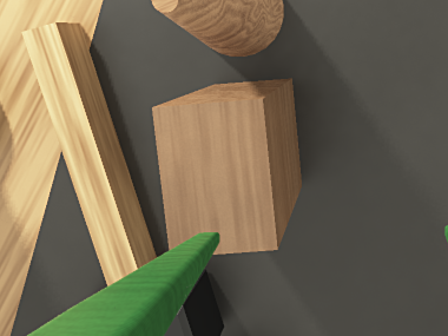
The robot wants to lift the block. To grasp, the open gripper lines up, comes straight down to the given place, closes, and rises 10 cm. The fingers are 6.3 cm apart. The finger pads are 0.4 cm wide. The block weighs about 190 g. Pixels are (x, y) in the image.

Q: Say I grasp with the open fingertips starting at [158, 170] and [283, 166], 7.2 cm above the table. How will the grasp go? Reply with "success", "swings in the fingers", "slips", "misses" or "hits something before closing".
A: success
